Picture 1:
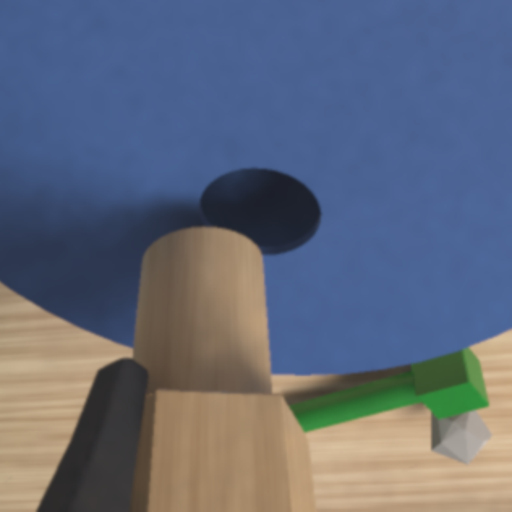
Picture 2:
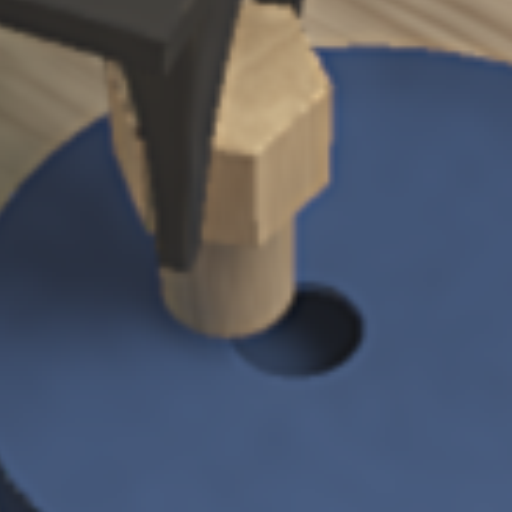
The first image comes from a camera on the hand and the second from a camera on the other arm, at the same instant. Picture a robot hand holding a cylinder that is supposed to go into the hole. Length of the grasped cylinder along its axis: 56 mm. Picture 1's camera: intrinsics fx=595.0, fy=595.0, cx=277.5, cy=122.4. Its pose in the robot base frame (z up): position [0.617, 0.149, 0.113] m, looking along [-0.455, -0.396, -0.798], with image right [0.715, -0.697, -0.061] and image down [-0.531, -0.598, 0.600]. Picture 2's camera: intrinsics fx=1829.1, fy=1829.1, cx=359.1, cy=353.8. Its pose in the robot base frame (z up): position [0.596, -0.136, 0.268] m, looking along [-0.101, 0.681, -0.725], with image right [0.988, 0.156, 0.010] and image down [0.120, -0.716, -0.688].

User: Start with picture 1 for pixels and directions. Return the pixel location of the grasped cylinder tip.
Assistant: (203, 264)

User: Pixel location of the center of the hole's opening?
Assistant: (259, 214)

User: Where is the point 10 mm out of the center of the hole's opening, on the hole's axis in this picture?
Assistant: (255, 252)

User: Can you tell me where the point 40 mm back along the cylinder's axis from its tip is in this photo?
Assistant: (199, 489)

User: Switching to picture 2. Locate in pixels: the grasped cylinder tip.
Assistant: (227, 282)

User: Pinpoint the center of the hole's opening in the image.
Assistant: (297, 328)

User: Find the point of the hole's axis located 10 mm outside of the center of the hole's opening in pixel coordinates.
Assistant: (296, 289)

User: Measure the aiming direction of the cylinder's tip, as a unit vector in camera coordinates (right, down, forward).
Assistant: [-0.03, 0.56, 0.83]

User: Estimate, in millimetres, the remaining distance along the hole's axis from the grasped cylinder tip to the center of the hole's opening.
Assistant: 7.3 mm

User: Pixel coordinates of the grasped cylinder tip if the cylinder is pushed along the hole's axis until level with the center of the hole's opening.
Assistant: (229, 311)

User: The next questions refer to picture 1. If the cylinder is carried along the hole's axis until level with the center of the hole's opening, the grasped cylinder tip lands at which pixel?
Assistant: (208, 237)

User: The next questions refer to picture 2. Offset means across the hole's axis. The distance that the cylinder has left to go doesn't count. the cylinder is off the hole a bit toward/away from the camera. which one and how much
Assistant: away, 5.0 mm

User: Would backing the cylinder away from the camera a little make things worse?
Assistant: Yes

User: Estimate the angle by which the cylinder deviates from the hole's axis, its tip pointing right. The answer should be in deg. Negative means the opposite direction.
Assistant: 0

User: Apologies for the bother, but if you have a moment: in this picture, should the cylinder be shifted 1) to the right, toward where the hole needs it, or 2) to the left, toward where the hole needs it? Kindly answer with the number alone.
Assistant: 1

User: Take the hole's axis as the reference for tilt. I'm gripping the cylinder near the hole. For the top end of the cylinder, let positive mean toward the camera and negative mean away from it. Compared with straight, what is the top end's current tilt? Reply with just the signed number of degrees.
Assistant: 9

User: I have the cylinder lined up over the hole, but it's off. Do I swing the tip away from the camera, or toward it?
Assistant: Toward the camera.

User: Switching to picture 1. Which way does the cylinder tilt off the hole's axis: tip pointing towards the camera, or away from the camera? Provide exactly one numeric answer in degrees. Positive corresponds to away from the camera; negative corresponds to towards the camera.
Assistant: -3

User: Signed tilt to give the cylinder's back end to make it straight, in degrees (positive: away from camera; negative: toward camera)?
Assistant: -3°
